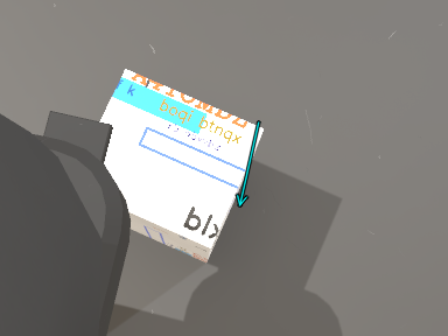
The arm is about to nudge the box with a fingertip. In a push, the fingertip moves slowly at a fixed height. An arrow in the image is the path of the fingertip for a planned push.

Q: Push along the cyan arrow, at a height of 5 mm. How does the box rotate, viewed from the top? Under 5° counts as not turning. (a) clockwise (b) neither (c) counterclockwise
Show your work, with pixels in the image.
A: The push goes from [258, 122] to [240, 205].
In the image, it goes mostly down.
The center of mass is at [170, 175]. Projected to the push's height, it's at [172, 188].
The push's line passes right of the center of mass.
Pushing down, right of the center of mass, turns it clockwise.
Answer: a
